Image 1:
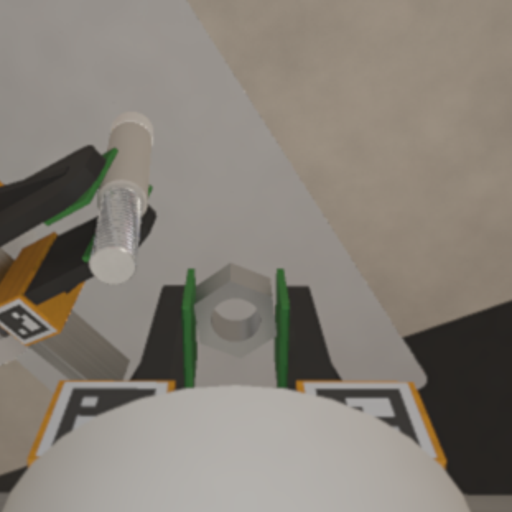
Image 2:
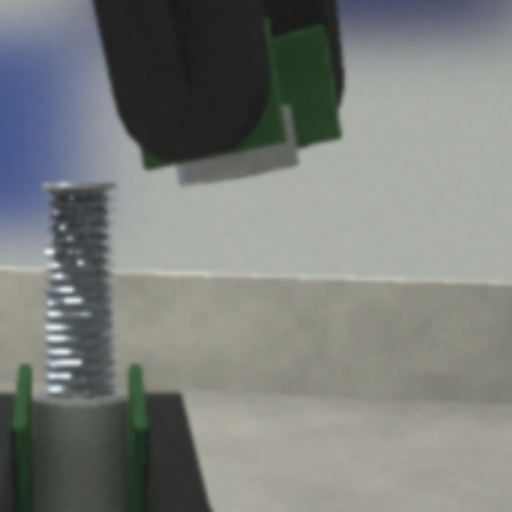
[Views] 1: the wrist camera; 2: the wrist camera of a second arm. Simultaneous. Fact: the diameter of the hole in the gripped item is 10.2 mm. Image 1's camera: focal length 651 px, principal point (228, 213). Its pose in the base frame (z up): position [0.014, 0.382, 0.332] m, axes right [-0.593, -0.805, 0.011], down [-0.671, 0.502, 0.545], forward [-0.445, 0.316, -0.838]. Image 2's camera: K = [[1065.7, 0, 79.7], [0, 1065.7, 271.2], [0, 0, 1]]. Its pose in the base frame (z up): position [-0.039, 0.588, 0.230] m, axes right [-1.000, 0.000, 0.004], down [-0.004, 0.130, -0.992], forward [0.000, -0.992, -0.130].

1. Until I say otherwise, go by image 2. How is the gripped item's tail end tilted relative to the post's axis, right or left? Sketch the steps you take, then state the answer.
Leading end at (237, 177)
10 mm back along its center line: (226, 107)
If it were straight, that would be at (238, 106)
The difference has a component of 11.7 px left
At about 7.05 px/mm, that's 11.7 / 7.05 = 1.7 mm
Its tail end leans asin(1.7 / 10) = 10° that way, so its leading end points right
Answer: left
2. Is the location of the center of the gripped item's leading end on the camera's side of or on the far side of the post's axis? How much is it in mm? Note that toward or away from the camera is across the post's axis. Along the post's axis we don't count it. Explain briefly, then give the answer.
Image 2: leading end at (237, 177), post at (80, 183)
Image 1: leading end at (235, 300), post at (113, 266)
Let g be the gap along the axis, d the offset away from image 2's camera, and s the offset to the right in image 2
s ≈ 21.3 mm
In image 2 it looks 1.0 mm out along the axis: 1.0 g - 0.03 d = 1.0
In image 1 it looks 27.0 mm across the axis (right is positive): 0.72 d + 0.69 s = 27.0
Solving: g = 1.5 mm, d = 17.1 mm
Answer: far side, 17.1 mm
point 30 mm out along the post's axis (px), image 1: (99, 367)
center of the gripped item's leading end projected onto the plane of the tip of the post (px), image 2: (237, 187)
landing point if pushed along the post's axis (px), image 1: (235, 296)
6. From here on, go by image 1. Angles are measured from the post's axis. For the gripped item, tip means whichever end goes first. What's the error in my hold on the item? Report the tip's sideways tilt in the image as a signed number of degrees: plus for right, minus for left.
5°
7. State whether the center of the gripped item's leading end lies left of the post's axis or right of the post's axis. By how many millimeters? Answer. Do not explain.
right, 26.0 mm
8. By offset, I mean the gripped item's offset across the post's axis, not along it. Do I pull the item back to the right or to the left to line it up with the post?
left
